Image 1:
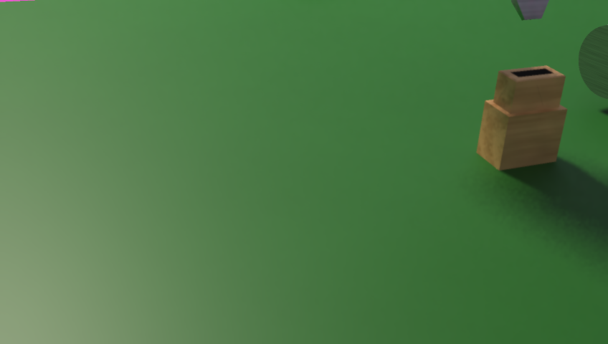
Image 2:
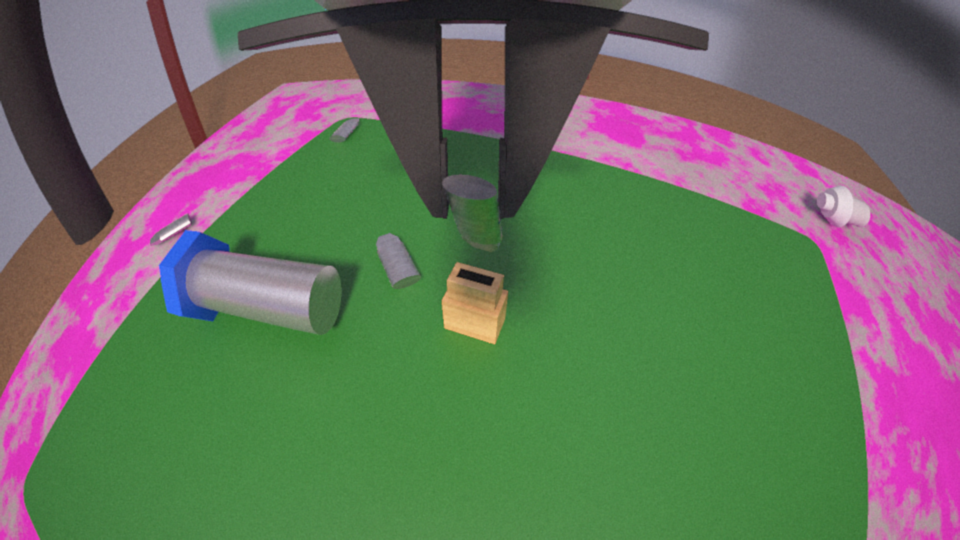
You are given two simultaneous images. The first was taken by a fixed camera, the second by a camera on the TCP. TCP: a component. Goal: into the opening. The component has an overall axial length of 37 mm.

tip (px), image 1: [531, 19]
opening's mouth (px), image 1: [532, 72]
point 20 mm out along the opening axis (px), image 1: [543, 14]
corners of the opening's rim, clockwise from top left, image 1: [510, 72], [545, 68], [554, 73], [518, 77]
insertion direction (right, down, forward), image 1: [-0.04, 0.88, 0.47]
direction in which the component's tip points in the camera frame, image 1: [0.09, 0.99, 0.14]
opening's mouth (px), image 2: [475, 277]
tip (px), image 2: [483, 247]
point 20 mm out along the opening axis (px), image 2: [475, 239]
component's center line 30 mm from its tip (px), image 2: [472, 201]
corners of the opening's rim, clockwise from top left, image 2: [460, 268], [495, 277], [491, 286], [455, 276]
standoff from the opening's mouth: 18.2 mm
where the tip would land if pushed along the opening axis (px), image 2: [482, 281]
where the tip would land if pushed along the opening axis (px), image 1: [521, 72]
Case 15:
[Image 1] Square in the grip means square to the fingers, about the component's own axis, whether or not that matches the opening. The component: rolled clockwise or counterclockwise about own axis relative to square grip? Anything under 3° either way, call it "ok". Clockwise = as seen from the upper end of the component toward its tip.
clockwise
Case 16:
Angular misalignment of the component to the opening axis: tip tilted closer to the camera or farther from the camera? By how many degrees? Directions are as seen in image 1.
closer, 16.8°
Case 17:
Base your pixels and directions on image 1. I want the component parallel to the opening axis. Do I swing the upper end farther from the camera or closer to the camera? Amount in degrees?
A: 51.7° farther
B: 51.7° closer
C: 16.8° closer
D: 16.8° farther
C
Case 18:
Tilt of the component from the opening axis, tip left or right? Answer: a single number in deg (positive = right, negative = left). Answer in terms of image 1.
13.3
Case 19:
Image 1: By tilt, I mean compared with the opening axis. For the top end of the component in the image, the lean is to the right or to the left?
left
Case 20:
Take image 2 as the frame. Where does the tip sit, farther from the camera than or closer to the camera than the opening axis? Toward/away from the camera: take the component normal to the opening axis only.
closer
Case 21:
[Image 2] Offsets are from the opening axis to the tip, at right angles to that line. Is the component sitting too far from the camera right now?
No
